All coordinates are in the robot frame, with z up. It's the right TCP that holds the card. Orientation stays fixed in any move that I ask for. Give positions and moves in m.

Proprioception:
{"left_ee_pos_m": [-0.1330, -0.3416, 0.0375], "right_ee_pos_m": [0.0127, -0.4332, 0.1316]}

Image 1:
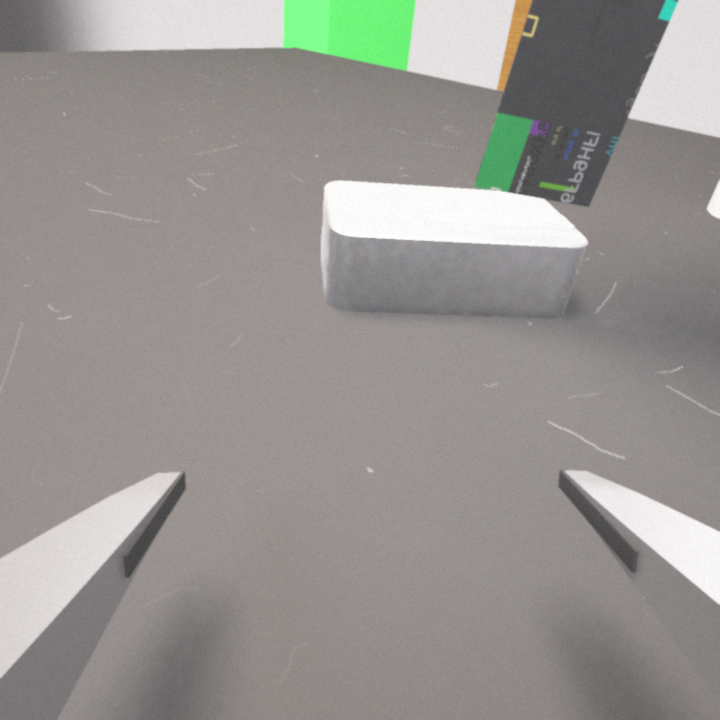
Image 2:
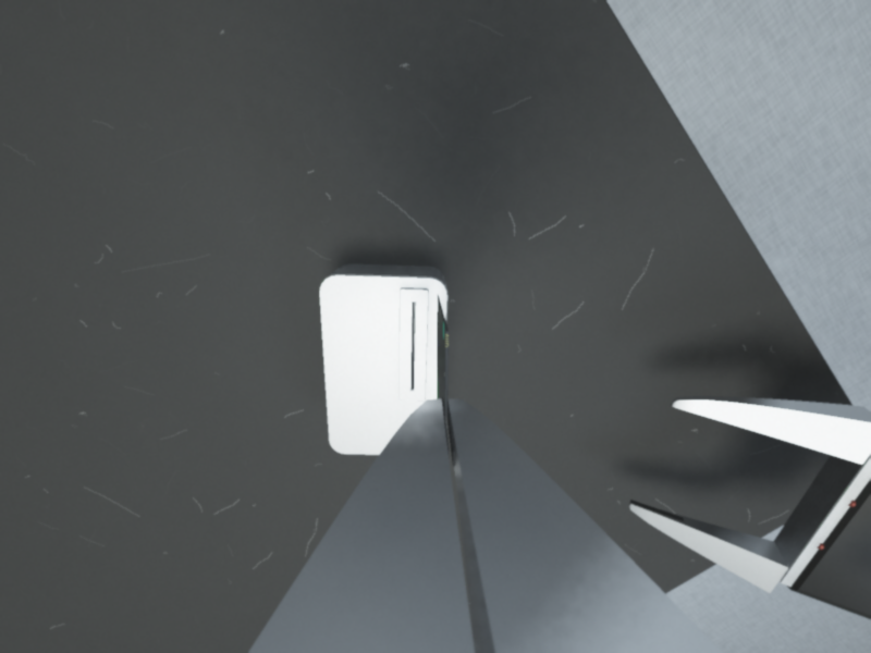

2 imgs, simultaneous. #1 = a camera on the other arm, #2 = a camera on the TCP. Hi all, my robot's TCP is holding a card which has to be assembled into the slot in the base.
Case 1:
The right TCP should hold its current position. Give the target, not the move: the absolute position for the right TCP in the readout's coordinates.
[0.0127, -0.4332, 0.1316]
